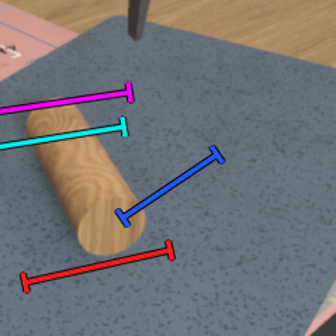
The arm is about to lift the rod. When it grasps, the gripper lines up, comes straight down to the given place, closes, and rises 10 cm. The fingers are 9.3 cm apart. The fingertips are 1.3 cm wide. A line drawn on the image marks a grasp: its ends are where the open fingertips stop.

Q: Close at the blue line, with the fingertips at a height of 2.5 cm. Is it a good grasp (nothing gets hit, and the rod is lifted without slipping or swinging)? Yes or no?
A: No
